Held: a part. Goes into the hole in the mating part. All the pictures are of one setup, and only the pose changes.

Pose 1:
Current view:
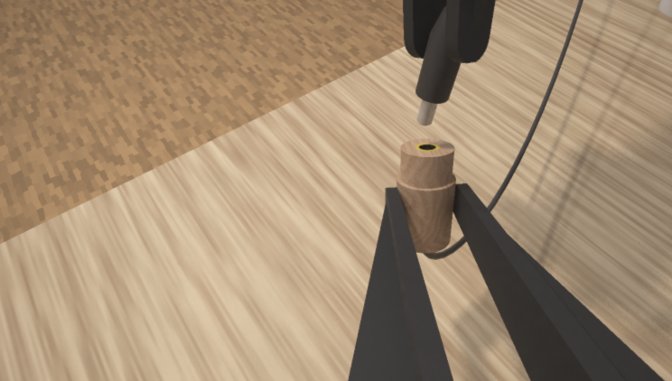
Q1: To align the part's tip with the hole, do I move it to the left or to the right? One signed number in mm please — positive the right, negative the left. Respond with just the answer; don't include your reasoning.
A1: 1.7
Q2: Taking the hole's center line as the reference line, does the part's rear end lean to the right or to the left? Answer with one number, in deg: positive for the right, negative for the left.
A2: 13
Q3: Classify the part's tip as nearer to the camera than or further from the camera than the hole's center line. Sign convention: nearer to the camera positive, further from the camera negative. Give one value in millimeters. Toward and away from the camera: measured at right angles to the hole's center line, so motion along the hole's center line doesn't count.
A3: 0.4
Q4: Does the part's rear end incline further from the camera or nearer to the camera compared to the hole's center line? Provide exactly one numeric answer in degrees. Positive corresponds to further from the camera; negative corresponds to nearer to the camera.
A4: -16
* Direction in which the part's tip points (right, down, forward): [-0.13, 0.66, 0.74]
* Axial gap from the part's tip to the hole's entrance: 9.1 mm

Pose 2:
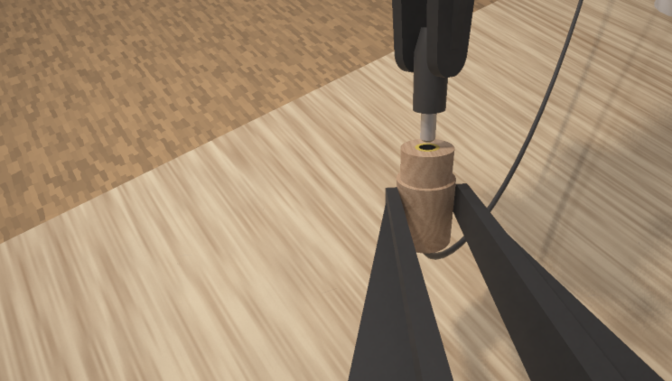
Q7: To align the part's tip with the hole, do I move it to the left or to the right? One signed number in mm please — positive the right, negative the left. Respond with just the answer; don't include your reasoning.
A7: 0.0
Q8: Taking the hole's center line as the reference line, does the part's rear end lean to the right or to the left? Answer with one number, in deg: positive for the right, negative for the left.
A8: 0
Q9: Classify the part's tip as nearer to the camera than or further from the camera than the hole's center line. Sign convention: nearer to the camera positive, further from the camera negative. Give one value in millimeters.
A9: 0.0
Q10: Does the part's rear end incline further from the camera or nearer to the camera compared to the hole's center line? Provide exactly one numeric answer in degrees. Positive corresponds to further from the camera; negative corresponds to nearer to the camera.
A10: 0
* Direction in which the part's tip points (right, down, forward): [0.04, 0.86, 0.50]
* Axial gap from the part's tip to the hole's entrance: 2.6 mm

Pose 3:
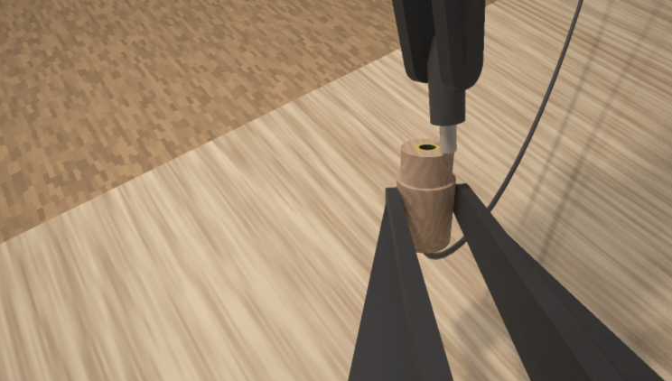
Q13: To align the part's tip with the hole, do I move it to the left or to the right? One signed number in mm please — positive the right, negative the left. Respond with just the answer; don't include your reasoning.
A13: -7.5
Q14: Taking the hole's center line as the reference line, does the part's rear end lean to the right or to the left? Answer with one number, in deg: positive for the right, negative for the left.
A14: -6
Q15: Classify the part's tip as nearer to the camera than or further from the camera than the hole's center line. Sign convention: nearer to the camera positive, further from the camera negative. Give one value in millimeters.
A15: 7.4
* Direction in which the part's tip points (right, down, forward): [0.14, 0.86, 0.49]
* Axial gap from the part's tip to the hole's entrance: 0.9 mm
